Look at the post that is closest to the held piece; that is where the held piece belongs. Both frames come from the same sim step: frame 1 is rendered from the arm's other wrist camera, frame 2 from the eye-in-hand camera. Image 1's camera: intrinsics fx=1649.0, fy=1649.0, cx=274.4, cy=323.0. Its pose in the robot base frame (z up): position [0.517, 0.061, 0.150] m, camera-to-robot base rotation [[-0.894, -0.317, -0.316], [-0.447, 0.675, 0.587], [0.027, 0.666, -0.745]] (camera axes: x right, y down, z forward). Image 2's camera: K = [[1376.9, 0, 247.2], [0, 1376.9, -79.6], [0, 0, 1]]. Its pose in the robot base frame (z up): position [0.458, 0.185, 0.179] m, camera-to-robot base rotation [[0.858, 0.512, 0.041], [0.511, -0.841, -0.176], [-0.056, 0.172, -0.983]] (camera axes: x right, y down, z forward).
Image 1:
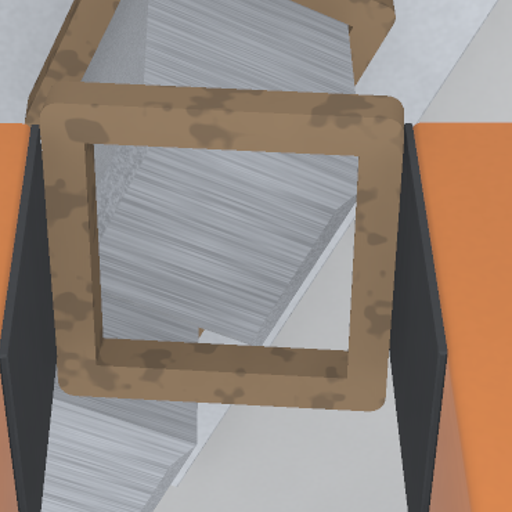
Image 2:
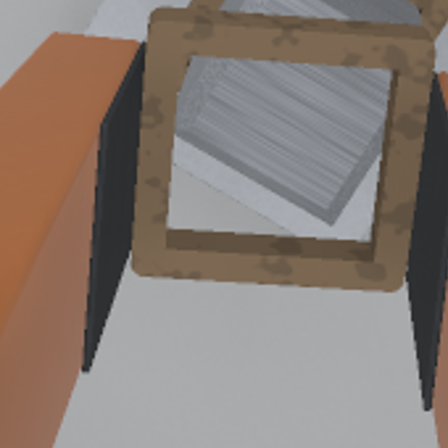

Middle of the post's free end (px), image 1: (205, 246)
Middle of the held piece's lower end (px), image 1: (225, 239)
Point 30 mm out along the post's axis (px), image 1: (203, 498)
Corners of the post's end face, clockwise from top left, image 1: (154, 140), (336, 209), (250, 342), (77, 282)
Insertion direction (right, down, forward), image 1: [-0.03, -0.67, 0.75]
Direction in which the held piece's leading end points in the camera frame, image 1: [0.06, -0.57, 0.82]
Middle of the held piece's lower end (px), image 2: (278, 142)
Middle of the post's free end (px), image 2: (298, 104)
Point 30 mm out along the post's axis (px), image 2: (292, 211)
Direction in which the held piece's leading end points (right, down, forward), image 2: [-0.03, -0.30, 0.95]
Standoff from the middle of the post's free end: 3 mm
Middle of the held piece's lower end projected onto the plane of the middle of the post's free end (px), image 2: (279, 132)
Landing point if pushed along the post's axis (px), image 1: (225, 216)
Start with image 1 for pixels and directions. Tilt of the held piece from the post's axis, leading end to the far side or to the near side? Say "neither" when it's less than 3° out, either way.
Far side
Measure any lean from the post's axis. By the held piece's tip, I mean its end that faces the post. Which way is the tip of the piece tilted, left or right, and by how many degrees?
Right, 5 degrees
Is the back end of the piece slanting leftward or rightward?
It slants leftward.
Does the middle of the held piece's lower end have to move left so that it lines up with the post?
Yes
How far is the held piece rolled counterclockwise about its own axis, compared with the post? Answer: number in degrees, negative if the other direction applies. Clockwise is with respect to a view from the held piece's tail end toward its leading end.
25
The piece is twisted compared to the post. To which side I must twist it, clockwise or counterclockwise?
Clockwise
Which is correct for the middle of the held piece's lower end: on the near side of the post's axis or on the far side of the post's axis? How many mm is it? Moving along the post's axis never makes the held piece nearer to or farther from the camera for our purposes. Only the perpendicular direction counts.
Near side, 3 mm
